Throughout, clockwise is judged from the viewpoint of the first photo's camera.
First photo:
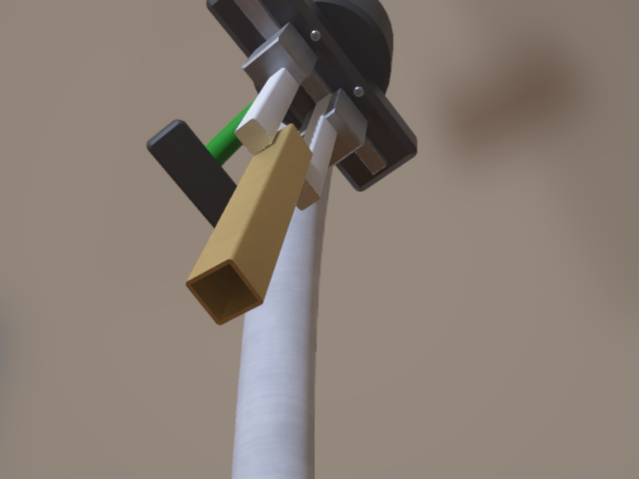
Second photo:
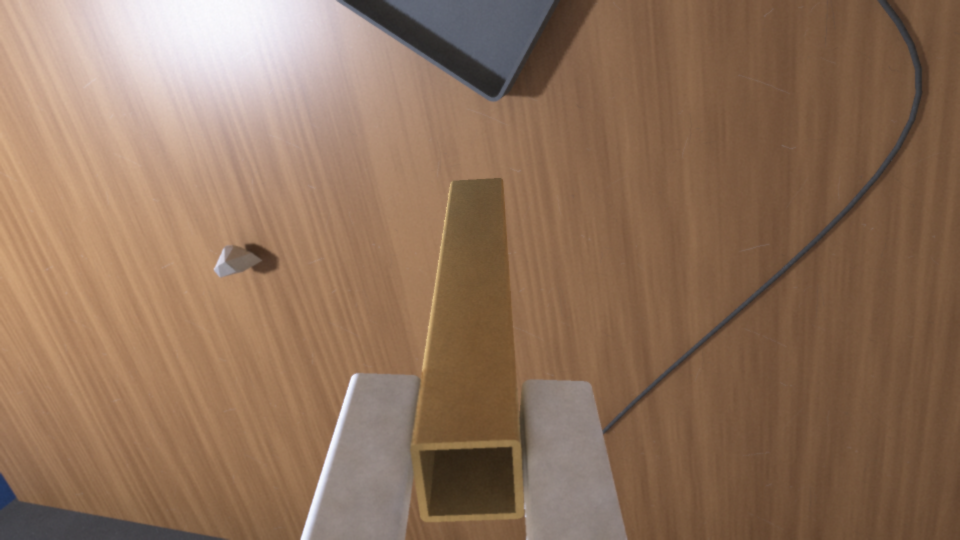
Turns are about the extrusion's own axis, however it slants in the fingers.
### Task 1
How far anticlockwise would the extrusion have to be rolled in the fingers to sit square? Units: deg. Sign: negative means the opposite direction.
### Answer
6
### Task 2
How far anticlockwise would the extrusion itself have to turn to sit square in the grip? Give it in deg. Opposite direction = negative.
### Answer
6
